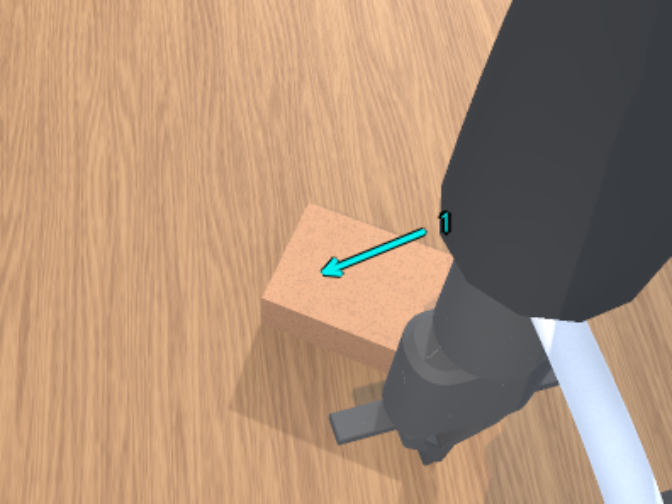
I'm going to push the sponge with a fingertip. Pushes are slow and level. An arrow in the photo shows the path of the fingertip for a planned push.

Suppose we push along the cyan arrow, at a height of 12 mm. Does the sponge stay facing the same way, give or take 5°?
No.
